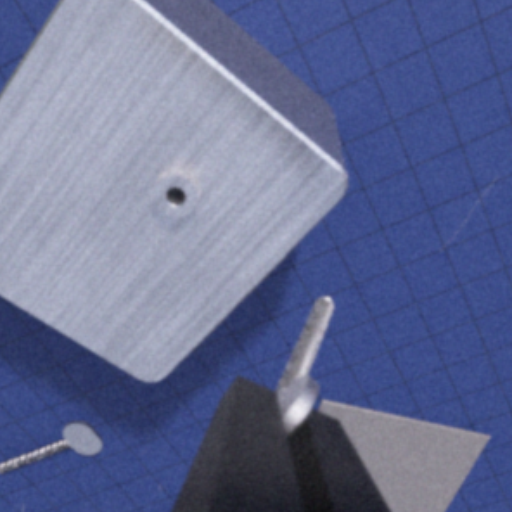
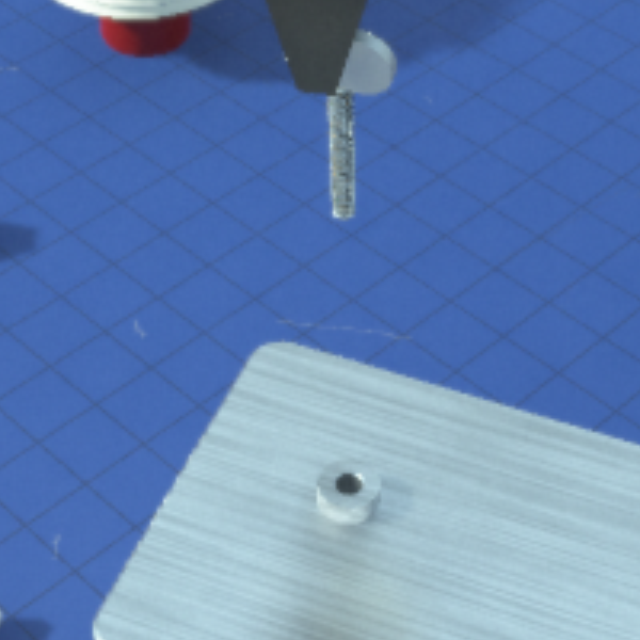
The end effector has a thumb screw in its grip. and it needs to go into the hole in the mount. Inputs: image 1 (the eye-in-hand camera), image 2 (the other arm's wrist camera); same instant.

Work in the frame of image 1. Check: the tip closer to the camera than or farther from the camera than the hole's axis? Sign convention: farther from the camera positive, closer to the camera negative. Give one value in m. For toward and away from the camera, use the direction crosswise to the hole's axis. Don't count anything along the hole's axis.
0.006

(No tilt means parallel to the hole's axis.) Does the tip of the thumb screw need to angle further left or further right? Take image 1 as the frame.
Further left

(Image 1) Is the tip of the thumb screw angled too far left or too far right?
Too far right

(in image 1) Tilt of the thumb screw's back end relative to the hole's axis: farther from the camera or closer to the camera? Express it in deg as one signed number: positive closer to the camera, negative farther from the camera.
6

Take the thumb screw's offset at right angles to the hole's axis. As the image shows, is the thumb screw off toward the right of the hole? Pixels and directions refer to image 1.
Yes

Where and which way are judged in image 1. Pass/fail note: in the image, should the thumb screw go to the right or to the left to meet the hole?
To the left
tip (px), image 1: [324, 305]
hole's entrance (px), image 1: [176, 196]
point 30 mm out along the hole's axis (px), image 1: [155, 262]
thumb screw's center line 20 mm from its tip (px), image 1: [304, 353]
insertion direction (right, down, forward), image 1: [0.00, -0.53, 0.85]
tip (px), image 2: [344, 210]
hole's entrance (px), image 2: [349, 483]
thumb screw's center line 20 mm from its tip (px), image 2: [341, 139]
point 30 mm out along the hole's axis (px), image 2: [355, 357]
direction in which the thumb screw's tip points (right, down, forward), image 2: [0.06, 0.48, 0.88]
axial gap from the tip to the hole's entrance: 0.030 m
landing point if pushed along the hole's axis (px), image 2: [339, 336]
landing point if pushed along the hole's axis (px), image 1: [317, 235]
